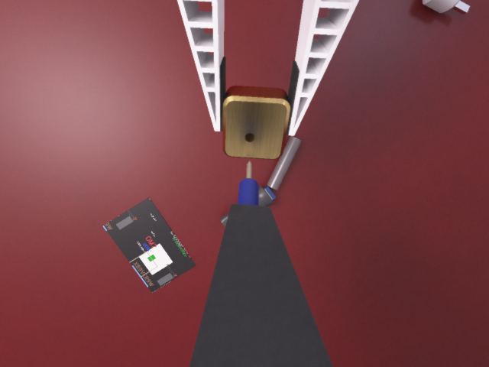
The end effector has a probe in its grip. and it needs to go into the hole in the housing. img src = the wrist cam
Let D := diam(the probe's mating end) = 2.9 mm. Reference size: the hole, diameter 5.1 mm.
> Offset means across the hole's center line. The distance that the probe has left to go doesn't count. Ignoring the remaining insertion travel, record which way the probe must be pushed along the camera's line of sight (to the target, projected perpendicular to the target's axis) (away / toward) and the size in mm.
Toward, 14 mm
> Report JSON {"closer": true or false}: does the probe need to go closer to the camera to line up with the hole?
{"closer": true}
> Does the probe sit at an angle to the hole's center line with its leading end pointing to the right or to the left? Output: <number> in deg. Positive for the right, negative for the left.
0
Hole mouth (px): (249, 137)
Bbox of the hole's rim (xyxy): [244, 133, 254, 142]
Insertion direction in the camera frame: [0.05, -0.61, 0.79]
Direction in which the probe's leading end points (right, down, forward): [0.05, -0.60, 0.80]
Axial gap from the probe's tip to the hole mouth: 0 mm
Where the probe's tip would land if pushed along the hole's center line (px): (249, 160)
